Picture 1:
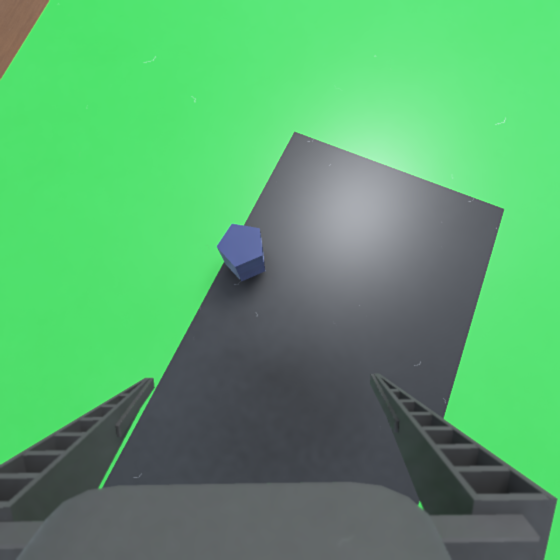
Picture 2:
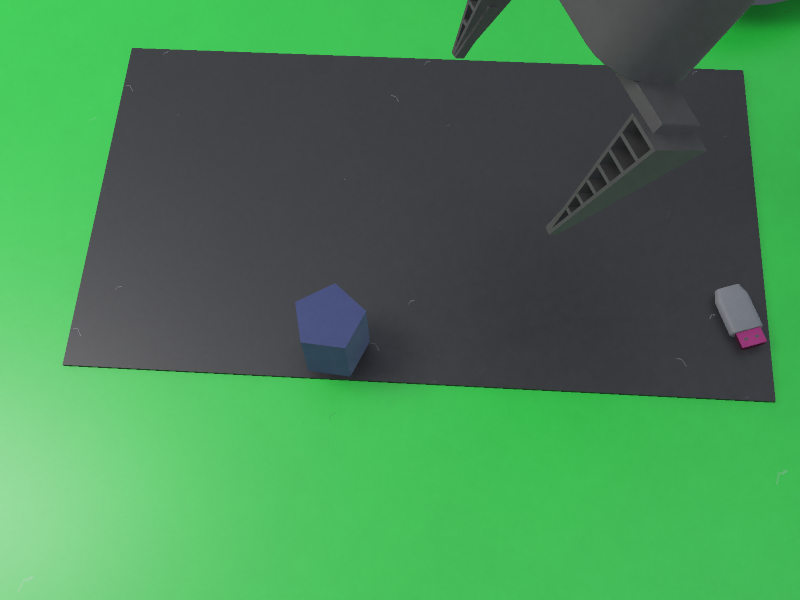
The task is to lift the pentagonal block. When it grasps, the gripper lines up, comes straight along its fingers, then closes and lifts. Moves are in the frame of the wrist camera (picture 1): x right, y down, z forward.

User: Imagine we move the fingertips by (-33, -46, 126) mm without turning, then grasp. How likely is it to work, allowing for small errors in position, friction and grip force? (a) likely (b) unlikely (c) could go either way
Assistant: b

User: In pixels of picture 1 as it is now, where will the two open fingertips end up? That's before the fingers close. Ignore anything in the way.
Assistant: (173, 283) and (290, 280)

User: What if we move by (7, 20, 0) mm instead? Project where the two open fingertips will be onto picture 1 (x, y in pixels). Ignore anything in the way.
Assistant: (169, 424) and (385, 421)

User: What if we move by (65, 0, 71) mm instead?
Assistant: (288, 349) and (435, 346)
